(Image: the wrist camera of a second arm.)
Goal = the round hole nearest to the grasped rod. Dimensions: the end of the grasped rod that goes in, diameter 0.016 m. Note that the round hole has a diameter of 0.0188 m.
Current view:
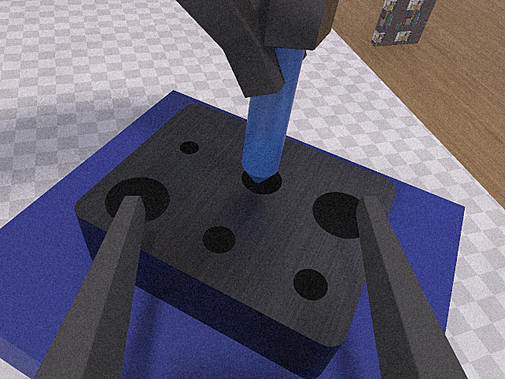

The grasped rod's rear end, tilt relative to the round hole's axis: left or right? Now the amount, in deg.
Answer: 0°
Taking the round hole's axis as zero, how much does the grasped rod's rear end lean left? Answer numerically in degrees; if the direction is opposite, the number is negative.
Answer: 0
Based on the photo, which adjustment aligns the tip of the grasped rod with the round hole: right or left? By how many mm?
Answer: 1.9 mm right
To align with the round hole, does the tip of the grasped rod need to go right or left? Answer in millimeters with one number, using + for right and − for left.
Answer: 1.9
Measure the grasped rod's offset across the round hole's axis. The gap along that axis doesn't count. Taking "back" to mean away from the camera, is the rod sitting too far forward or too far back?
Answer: too far forward
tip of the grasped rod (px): (257, 180)
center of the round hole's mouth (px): (261, 179)
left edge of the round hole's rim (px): (241, 175)
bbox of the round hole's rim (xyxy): [241, 165, 282, 194]
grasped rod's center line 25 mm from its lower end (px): (265, 136)
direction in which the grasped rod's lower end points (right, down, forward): [-0.11, 0.68, 0.72]
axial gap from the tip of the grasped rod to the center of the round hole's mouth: 3.8 mm
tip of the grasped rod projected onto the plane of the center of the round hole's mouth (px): (256, 185)
